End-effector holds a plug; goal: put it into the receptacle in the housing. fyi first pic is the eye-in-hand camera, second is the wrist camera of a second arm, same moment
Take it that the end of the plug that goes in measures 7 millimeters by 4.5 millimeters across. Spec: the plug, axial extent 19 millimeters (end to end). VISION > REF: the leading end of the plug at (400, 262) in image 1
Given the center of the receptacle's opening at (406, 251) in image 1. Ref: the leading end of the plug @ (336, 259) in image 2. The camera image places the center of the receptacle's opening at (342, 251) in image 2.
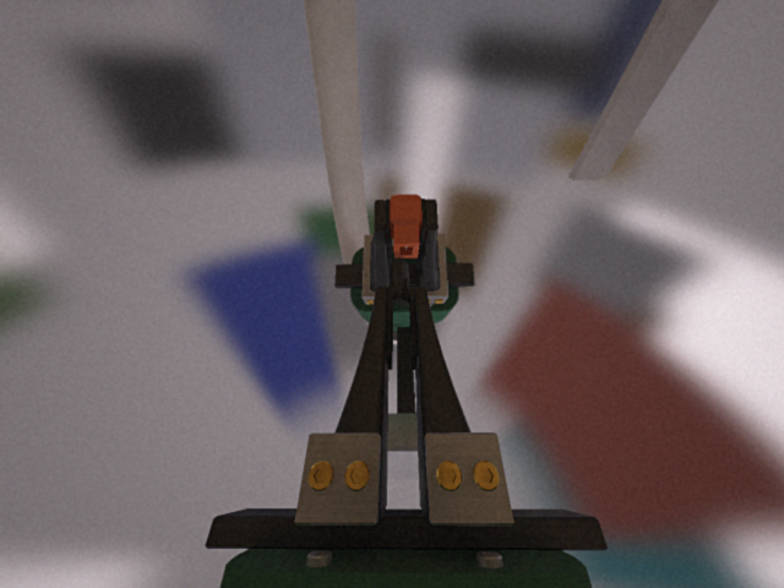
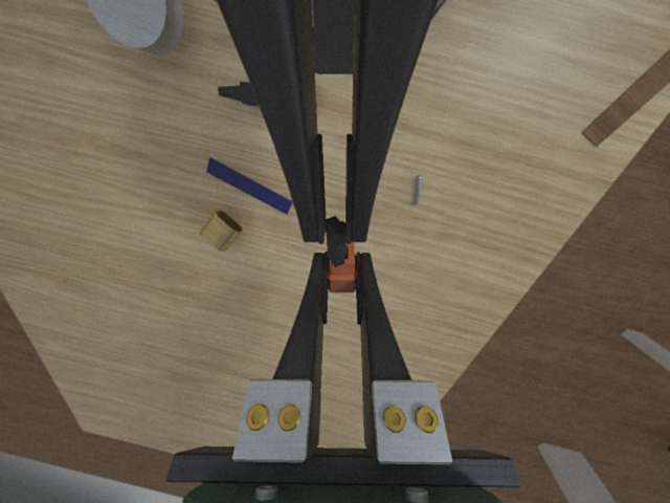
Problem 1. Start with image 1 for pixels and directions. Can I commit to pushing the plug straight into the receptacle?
No. Swing the plug's rear end 3° to the far side, pivoting on its tip. Roll it 29° clockwise, as seen from its rear end. Shift the plug 2 mm right and 6 mm to the near side. Then slide it straight in.
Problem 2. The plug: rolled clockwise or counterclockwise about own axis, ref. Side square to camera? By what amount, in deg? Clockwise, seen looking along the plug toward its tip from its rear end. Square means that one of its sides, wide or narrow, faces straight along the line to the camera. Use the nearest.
Can't tell exactly from this view: probably between 13° counterclockwise and 49° counterclockwise. I'd look again from closer, or from another side.
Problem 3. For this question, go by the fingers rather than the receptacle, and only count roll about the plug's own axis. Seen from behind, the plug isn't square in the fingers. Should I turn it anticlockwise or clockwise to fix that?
clockwise
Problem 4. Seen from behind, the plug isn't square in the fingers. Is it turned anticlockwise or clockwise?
anticlockwise
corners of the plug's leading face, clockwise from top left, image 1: (392, 260), (401, 257), (409, 264), (400, 266)
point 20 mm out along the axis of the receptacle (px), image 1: (407, 296)
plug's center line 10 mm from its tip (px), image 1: (400, 283)
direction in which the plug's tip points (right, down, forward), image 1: [0.00, -0.93, 0.36]
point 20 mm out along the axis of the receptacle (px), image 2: (342, 216)
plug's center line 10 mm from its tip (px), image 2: (335, 242)
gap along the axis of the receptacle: 2 mm
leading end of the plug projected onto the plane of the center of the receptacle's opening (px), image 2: (336, 263)
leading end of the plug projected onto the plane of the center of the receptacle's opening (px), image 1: (400, 257)
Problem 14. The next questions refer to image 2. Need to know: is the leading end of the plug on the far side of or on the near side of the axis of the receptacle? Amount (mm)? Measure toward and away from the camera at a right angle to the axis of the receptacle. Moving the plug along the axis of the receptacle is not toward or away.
near side, 6 mm
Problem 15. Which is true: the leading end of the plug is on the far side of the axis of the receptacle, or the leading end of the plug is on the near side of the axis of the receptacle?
near side
